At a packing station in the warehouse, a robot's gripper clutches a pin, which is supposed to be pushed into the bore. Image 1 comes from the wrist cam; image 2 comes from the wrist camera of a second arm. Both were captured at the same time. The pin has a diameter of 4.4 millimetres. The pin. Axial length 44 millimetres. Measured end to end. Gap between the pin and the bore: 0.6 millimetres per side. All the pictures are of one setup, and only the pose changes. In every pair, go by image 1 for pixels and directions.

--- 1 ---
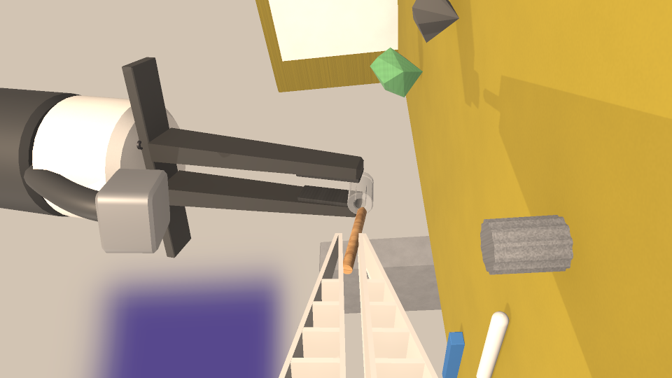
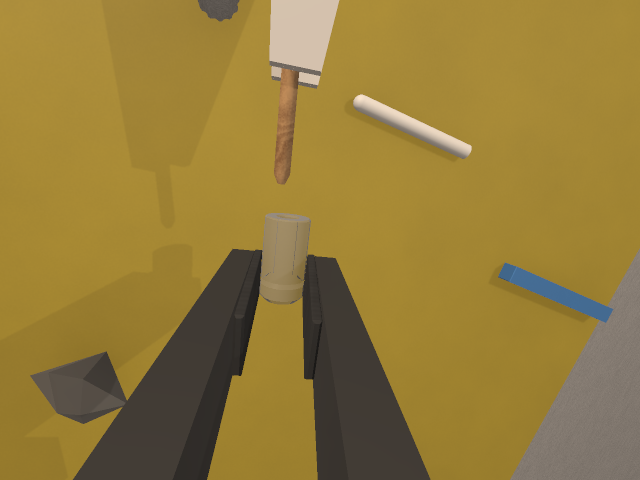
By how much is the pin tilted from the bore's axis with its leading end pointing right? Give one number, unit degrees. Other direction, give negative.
6
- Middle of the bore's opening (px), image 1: [360, 204]
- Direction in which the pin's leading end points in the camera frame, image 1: [0.20, -0.49, 0.85]

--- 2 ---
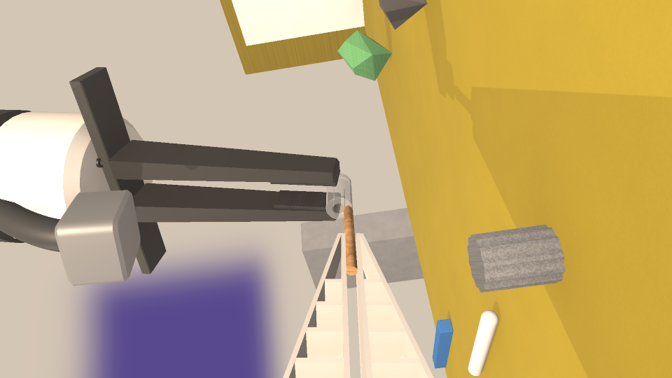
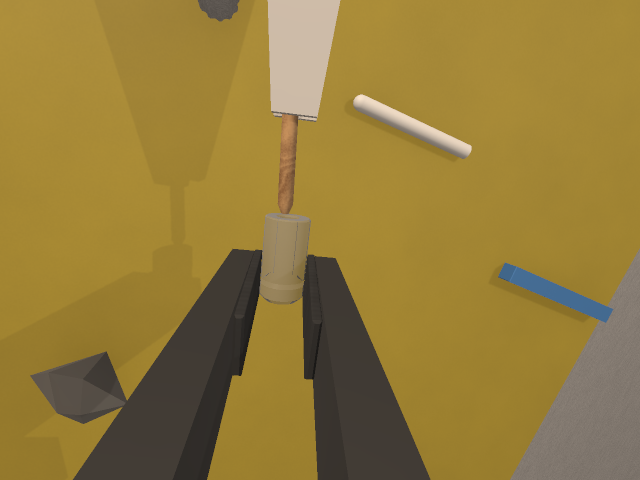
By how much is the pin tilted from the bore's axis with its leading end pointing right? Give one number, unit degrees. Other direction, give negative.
-1
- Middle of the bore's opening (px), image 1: [339, 209]
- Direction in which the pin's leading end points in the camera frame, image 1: [0.00, -0.52, 0.86]

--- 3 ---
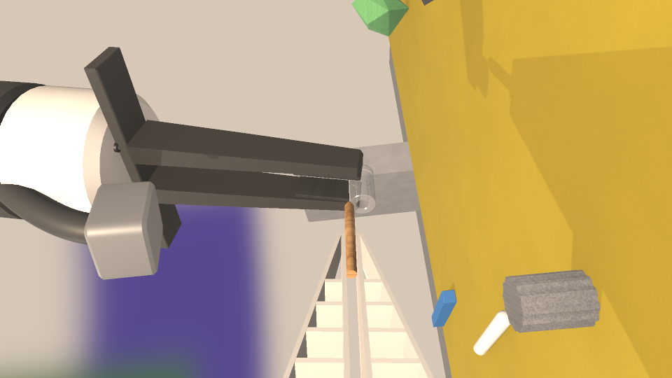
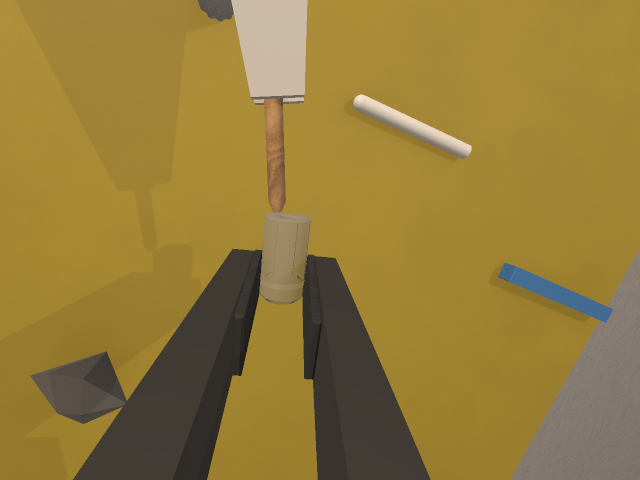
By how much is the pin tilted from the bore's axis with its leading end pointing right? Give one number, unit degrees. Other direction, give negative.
0
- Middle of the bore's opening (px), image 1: [362, 204]
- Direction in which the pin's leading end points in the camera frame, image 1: [0.02, -0.59, 0.81]

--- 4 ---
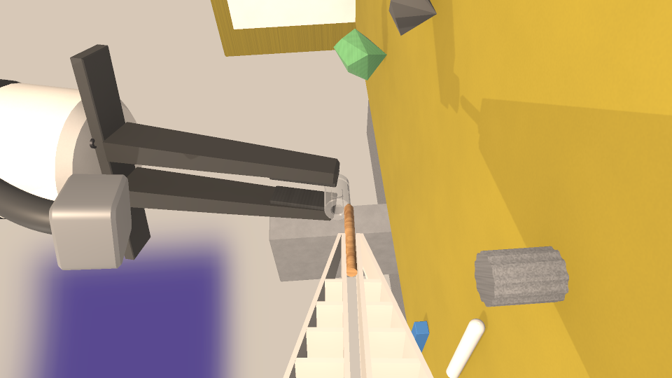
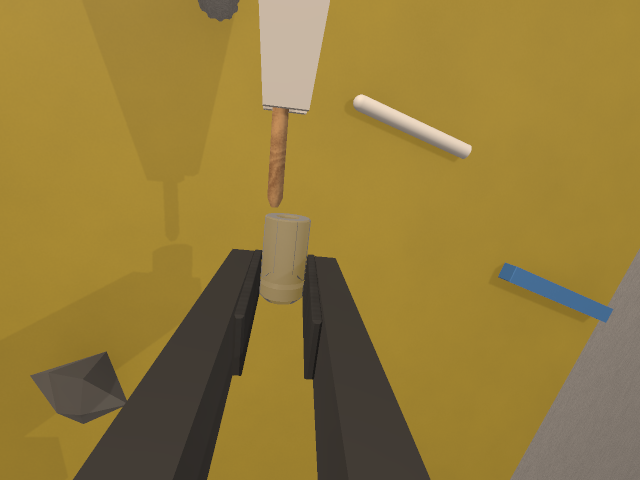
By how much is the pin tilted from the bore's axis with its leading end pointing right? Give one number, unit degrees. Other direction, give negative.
1
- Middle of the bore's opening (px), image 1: [337, 210]
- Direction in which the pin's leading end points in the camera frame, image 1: [0.01, -0.55, 0.83]
